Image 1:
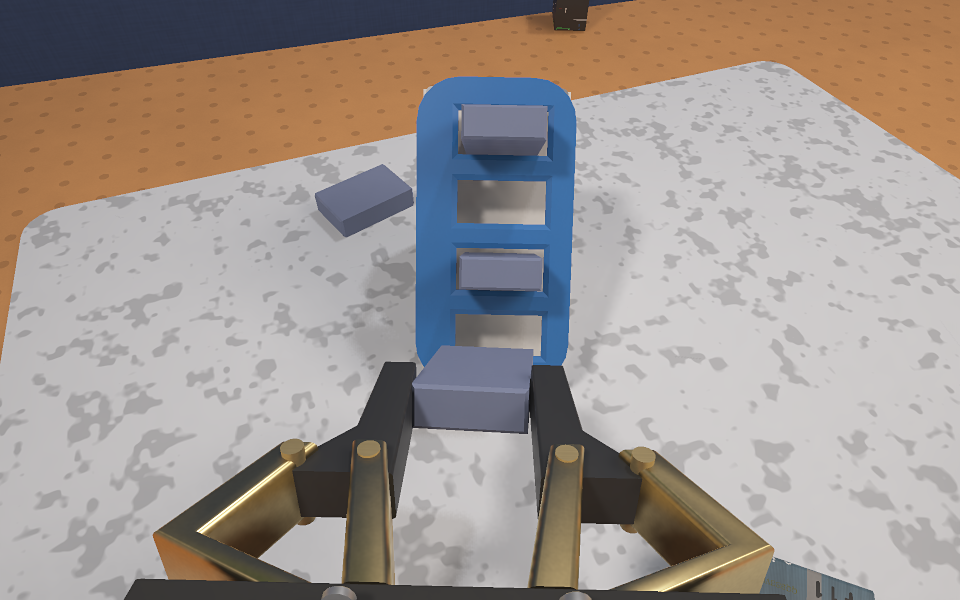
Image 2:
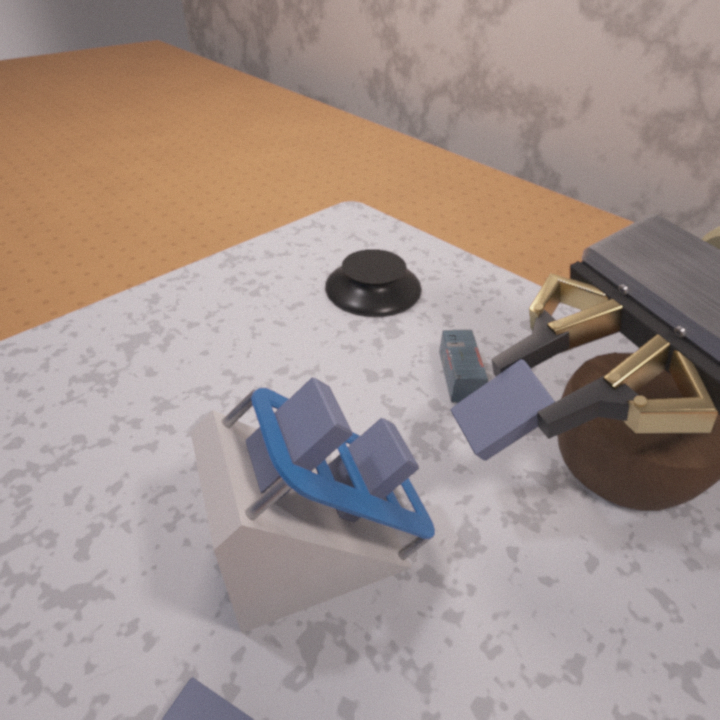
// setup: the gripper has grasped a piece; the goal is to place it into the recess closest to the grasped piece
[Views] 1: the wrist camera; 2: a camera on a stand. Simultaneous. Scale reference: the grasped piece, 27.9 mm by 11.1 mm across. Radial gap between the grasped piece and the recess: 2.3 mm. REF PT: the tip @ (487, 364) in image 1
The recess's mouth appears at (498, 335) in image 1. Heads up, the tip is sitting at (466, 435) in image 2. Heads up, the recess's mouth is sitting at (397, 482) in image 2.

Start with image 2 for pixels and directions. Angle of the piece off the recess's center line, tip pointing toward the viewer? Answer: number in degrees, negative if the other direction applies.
-1
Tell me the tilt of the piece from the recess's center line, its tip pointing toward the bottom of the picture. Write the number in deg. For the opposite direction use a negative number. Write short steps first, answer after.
Tip at (466, 435)
30 mm back along its center line: (518, 399)
If it were straight, that would be at (514, 394)
The difference has a component of 6.4 px toward the bottom of the picture
At about 2.2 px/mm, that's 6.4 / 2.2 = 2.9 mm
Its tail end leans asin(2.9 / 30) = 6° that way, so its tip points toward the top of the picture
Final answer: -6
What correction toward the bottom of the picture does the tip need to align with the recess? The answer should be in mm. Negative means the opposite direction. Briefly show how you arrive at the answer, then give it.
Tip at (466, 435), recess at (397, 482)
Gap along the axis ≈ 42.6 mm
Pushed straight in, it lands at (401, 489)
Its miss has a component of 8.1 px toward the bottom of the picture
Scale that way ≈ 2.05 px/mm
Offset = 8.1 / 2.05 = 4.0 mm
Final answer: -4.0
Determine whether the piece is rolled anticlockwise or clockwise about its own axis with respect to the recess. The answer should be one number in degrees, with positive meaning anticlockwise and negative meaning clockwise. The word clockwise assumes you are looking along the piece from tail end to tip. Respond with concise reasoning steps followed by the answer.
Across its tip, its midline runs from (454, 414) to (478, 457)
Matched to the recess, that would run from (454, 414) to (478, 457)
So it's rolled about 0°
Final answer: 0
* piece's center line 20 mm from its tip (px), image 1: (479, 382)
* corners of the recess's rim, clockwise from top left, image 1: (455, 314), (542, 316), (540, 357), (454, 355)
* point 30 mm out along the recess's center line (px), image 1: (499, 351)
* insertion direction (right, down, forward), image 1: [0.01, -0.12, 0.99]
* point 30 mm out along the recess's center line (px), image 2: (441, 445)
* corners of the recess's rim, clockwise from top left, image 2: (375, 453), (392, 462), (419, 512), (402, 505)
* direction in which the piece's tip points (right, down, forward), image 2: [-0.76, 0.59, 0.26]
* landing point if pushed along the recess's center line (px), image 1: (488, 339)
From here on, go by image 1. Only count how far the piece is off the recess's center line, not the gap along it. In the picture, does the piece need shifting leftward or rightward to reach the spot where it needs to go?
It needs shifting rightward.
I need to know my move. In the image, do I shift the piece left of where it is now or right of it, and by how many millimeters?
Right of it, 3.8 mm
